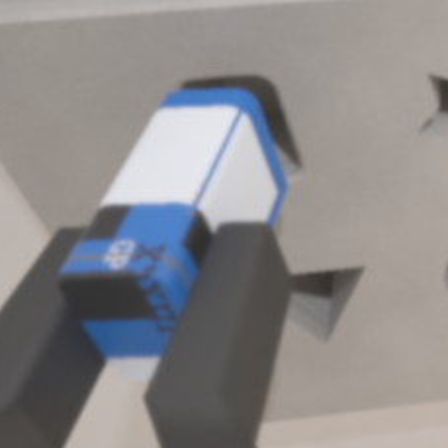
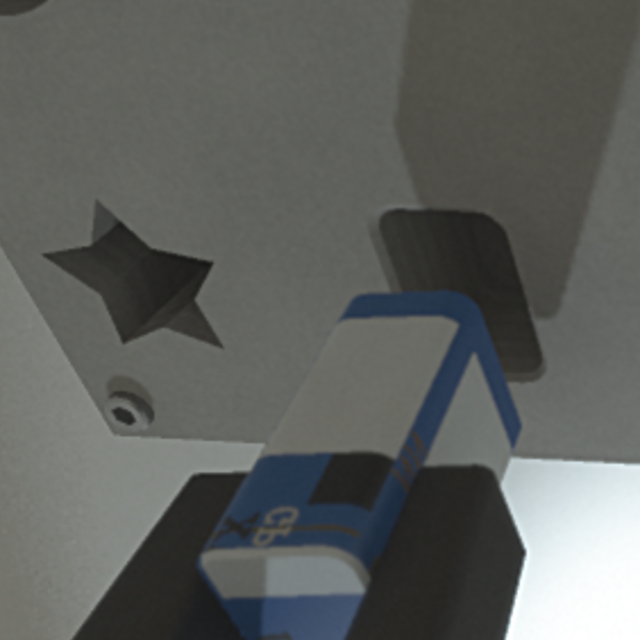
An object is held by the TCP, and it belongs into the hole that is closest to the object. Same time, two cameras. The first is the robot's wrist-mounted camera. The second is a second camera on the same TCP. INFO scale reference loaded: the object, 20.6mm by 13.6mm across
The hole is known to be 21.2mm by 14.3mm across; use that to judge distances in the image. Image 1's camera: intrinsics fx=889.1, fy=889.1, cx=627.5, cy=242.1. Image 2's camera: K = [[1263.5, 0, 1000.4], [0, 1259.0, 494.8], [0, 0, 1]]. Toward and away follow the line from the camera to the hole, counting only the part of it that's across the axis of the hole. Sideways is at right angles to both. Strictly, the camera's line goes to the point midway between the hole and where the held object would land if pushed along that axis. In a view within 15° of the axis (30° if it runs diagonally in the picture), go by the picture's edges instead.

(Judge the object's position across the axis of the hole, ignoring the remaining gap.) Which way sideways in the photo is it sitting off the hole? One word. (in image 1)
left
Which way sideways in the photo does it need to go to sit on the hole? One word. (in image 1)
right
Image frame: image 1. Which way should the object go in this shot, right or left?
It should go right.
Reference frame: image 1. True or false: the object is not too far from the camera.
True
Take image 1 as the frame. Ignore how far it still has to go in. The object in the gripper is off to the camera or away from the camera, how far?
To the camera, 3.8 mm.
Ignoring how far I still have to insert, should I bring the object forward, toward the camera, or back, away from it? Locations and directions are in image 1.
I should bring it back.
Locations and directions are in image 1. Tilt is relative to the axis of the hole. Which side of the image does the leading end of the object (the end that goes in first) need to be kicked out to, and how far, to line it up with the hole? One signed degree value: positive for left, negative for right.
7.0°
